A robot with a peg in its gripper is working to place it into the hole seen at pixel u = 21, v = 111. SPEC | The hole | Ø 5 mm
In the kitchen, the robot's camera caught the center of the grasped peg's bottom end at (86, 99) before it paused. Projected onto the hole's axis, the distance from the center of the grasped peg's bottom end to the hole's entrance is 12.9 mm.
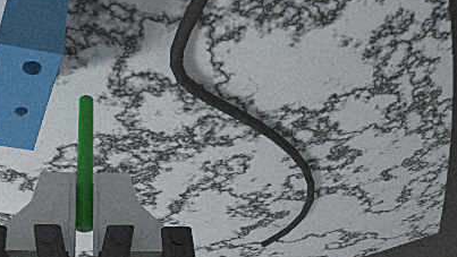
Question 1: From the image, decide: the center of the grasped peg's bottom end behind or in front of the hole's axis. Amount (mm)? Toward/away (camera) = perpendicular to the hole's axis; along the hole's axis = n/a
24.8 mm in front
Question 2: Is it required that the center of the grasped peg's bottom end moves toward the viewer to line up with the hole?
no
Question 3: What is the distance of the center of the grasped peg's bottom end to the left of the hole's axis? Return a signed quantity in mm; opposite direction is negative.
-22.7
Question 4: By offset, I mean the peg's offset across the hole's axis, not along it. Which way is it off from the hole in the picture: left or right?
Right
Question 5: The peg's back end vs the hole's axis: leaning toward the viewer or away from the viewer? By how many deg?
0.0 degrees
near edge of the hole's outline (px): (21, 107)
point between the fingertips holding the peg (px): (84, 181)
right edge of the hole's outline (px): (28, 112)
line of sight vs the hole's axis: 51.2 degrees
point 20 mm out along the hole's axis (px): (16, 153)
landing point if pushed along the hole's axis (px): (86, 72)
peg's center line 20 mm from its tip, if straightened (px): (85, 149)
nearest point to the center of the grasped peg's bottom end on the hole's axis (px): (18, 138)
